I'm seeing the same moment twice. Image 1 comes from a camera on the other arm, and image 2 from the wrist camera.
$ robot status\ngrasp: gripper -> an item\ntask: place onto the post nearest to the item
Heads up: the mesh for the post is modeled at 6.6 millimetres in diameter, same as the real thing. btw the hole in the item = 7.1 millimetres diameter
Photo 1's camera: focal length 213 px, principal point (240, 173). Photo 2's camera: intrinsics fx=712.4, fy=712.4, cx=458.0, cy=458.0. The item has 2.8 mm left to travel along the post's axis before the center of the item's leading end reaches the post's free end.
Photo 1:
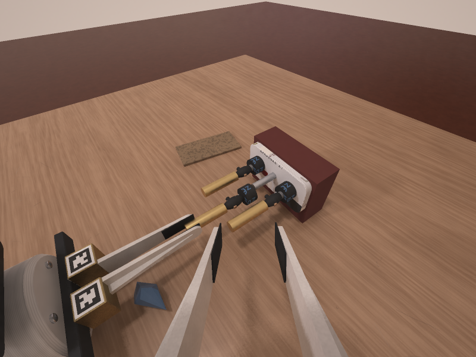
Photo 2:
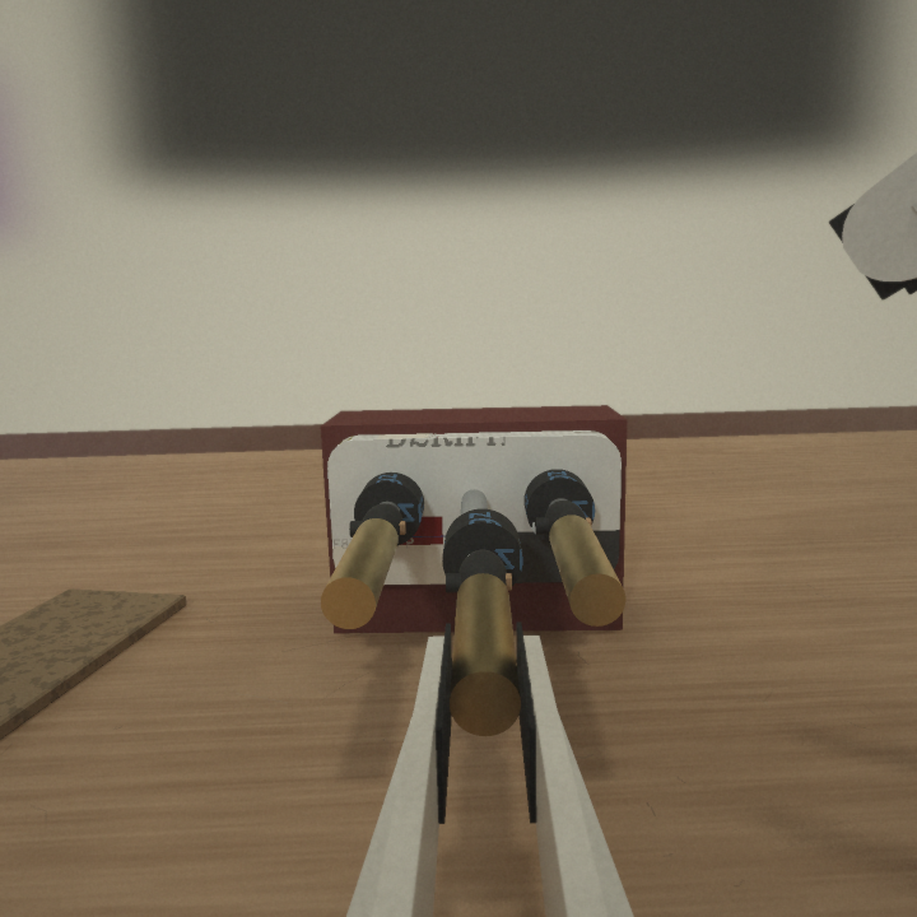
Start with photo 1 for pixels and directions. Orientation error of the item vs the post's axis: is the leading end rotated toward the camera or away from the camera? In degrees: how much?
0°
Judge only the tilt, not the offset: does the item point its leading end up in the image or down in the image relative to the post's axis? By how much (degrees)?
0°
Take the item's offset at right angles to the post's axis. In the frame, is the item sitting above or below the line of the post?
Below
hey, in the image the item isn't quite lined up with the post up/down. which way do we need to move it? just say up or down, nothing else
up
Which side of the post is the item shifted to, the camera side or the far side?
The far side, 1 mm.
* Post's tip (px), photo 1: (253, 187)
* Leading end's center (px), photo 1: (252, 191)
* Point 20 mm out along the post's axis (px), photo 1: (235, 197)
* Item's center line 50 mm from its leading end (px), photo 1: (203, 220)
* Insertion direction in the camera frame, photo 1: [0.81, -0.43, 0.40]
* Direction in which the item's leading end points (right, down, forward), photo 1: [0.81, -0.43, 0.40]
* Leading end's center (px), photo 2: (482, 544)
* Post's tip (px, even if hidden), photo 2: (473, 531)
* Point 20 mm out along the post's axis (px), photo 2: (473, 561)
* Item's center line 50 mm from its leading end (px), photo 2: (484, 651)
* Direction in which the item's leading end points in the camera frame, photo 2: [0.03, -0.21, 0.98]
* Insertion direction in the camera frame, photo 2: [0.03, -0.20, 0.98]
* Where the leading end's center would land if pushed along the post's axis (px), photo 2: (482, 540)
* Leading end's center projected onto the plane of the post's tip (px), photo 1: (254, 190)
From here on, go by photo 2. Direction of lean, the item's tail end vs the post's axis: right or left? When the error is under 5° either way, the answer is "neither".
neither
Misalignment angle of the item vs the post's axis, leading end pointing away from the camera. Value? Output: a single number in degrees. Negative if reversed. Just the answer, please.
0
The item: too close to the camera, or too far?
Too far
